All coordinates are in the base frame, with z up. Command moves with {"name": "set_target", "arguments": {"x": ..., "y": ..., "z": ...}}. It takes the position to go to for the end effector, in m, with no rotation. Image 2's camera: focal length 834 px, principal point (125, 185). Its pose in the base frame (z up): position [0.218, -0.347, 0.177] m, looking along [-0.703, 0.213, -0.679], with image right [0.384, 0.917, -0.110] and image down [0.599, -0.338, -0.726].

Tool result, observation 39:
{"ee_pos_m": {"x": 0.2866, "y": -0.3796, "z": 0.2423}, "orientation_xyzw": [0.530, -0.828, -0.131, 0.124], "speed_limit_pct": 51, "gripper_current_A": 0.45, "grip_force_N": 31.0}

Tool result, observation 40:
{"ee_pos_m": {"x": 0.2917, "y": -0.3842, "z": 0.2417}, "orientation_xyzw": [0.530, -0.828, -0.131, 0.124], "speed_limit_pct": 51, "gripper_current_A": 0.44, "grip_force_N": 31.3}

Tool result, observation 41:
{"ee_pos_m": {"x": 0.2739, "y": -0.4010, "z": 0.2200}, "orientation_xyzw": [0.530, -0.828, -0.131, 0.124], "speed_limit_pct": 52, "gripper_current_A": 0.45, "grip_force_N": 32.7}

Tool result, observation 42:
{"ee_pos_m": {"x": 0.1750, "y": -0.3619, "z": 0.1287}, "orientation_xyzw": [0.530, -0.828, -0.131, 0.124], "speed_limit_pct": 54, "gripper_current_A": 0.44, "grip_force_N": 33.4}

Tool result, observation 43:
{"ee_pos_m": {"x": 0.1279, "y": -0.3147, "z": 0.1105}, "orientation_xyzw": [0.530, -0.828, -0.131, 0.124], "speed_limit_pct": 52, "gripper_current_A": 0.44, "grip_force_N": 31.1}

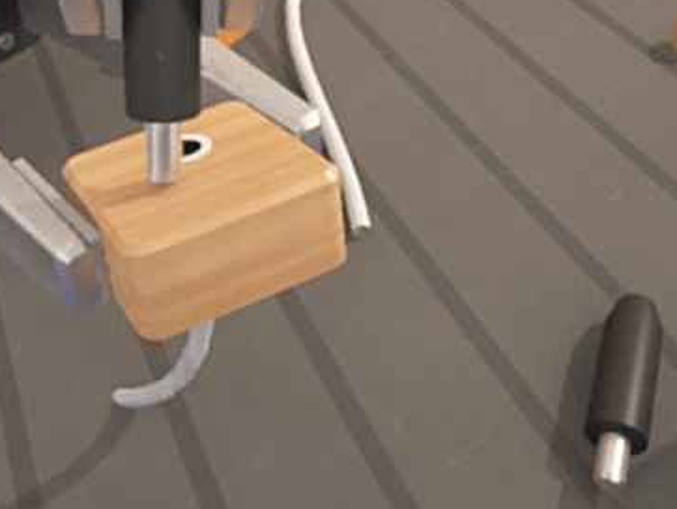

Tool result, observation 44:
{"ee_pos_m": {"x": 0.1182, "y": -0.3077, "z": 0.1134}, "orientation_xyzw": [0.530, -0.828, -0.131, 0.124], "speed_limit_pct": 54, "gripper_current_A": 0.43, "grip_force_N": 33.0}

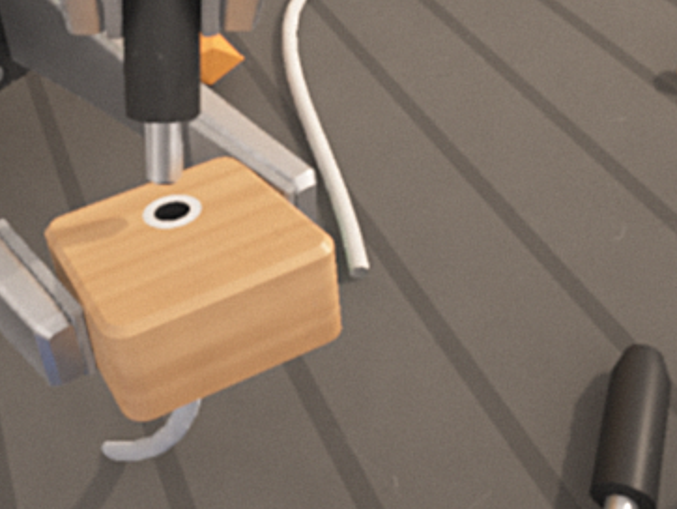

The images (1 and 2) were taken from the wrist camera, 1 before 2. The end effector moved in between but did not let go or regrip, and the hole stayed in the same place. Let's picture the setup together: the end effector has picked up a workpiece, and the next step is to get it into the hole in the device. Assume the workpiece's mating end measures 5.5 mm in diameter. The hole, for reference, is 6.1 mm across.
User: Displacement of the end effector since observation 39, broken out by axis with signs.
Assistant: {"x": -0.1684, "y": 0.0719, "z": -0.1289}
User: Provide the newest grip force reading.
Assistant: 33.0 N
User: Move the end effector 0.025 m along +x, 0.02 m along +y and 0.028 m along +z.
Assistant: {"name": "set_target", "arguments": {"x": 0.1432, "y": -0.2877, "z": 0.1414}}
